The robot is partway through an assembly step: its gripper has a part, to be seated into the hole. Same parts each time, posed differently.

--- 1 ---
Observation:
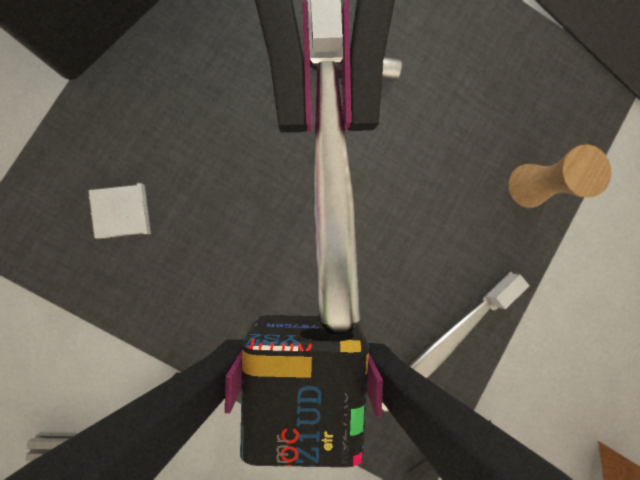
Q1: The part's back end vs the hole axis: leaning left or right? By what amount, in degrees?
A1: 5° left

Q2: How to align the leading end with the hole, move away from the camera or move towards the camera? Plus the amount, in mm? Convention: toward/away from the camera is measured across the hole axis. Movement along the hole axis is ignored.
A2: 1 mm towards

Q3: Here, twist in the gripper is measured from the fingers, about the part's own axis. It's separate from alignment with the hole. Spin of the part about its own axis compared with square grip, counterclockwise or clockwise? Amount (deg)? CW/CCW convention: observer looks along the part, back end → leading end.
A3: 0°

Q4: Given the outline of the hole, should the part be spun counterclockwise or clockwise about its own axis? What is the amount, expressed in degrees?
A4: 0°

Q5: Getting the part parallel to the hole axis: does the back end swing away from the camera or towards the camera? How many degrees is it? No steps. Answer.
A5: 1° towards

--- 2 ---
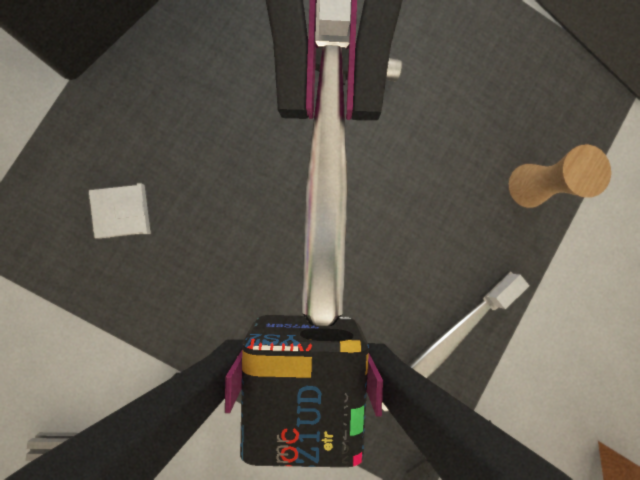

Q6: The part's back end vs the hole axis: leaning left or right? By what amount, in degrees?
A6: 0°

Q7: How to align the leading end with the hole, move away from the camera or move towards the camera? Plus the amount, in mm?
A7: 1 mm away

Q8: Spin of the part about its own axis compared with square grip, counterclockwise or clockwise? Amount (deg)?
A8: 4° counterclockwise

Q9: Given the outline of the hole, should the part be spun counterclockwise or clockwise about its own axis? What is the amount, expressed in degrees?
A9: 0°

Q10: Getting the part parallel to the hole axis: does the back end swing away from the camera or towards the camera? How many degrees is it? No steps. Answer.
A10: 0°

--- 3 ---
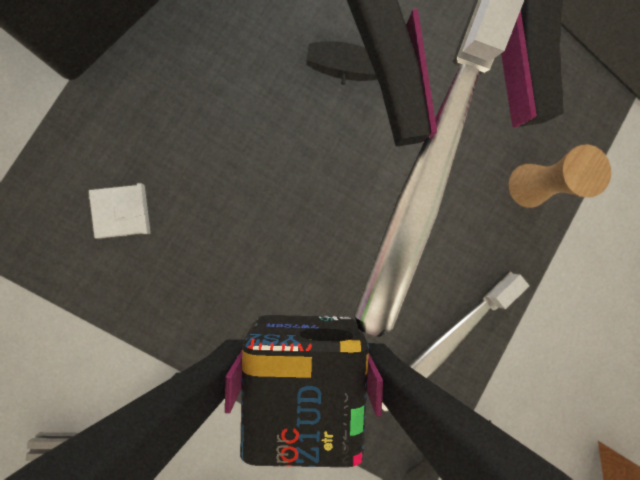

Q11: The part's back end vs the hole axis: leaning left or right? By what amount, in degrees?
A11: 17° right

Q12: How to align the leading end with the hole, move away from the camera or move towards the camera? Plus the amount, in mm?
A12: 2 mm towards

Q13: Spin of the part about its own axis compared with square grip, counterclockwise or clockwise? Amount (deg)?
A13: 2° clockwise

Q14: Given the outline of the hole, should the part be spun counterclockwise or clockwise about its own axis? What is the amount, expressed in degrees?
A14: 0°

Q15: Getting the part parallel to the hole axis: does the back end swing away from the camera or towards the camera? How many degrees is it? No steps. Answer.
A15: 3° away

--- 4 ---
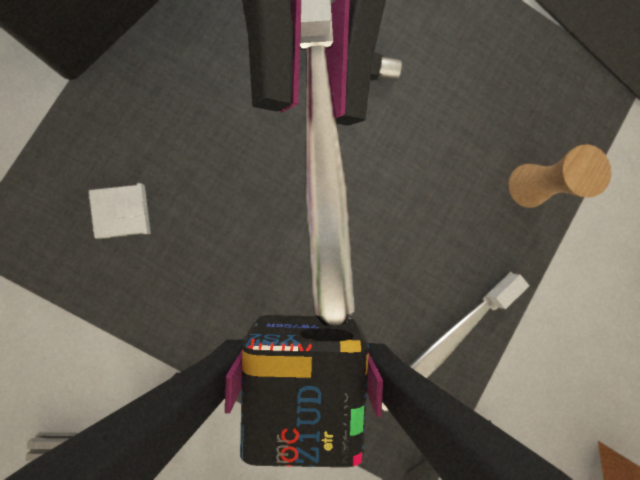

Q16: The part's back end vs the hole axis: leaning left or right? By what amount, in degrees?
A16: 6° left

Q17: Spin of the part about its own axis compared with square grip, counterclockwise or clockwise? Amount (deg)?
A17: 31° clockwise

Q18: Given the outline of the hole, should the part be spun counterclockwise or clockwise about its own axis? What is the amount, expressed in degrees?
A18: 1° counterclockwise

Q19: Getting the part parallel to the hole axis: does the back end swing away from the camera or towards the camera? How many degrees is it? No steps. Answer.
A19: 1° away

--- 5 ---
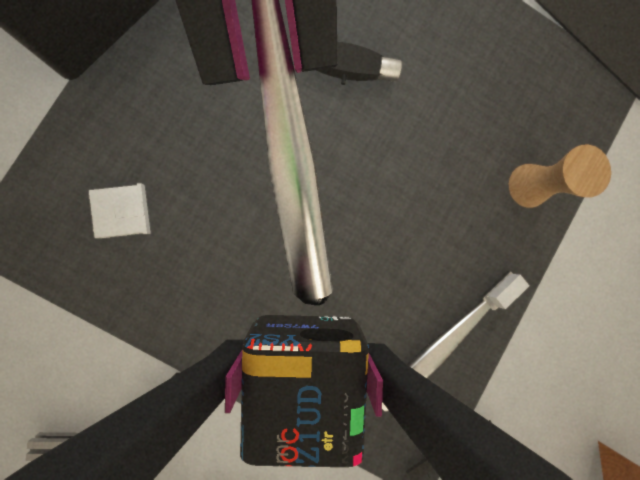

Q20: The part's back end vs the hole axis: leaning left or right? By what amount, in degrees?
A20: 9° left

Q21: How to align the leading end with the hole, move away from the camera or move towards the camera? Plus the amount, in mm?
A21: 3 mm away

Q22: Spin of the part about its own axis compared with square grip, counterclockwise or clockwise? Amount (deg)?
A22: 29° clockwise

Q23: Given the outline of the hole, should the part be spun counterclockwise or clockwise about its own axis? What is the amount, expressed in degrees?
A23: 29° counterclockwise

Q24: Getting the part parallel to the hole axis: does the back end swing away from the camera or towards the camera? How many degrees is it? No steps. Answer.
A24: 18° away

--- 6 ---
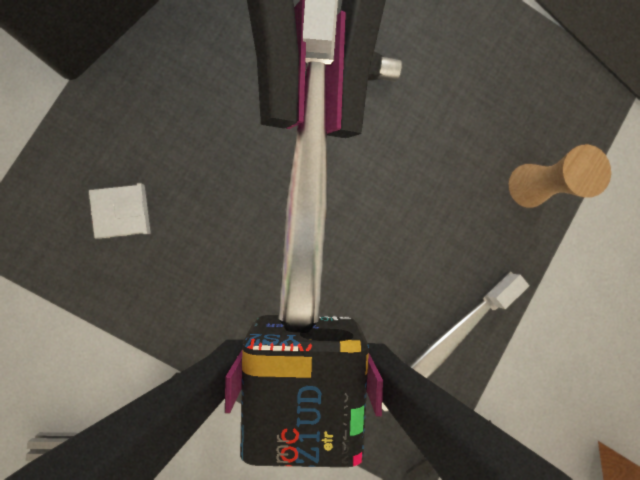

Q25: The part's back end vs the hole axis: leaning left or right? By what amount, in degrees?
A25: 2° right

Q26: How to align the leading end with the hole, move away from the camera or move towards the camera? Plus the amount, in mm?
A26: 3 mm towards

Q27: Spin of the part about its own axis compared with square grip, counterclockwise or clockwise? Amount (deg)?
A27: 28° clockwise

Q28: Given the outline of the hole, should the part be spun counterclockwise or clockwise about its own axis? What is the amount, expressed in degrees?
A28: 1° counterclockwise

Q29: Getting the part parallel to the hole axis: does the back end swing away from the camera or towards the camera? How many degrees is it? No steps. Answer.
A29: 0°

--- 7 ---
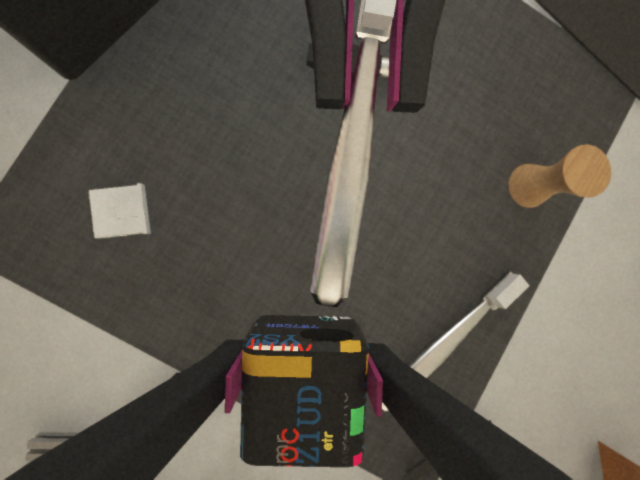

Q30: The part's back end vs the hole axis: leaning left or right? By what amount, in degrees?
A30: 7° right

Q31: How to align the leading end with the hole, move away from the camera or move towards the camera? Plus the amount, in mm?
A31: 5 mm towards

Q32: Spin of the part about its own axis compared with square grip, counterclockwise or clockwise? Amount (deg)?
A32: 0°

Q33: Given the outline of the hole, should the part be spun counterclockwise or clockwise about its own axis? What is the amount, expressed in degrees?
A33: 0°

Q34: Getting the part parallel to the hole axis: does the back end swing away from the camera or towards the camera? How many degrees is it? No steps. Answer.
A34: 2° away

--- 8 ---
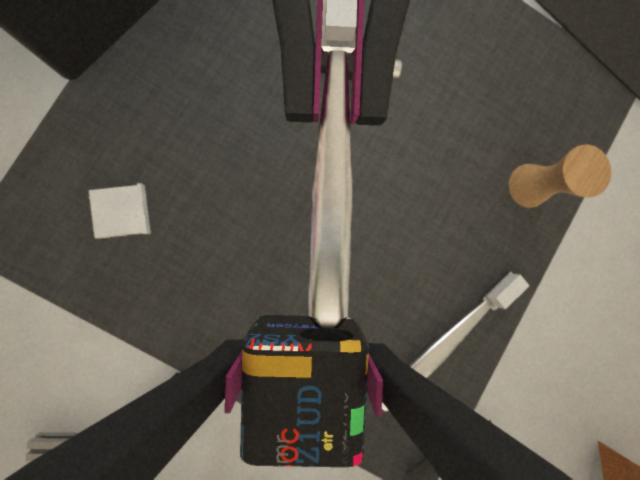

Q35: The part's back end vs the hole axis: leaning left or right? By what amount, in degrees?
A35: 0°

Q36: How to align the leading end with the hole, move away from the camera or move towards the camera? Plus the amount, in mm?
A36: 0 mm

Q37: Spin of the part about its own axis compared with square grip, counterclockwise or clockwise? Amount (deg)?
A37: 0°

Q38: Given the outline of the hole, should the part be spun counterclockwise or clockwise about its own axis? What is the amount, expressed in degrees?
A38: 0°

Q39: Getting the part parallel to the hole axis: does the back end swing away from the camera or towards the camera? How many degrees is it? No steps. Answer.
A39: 0°
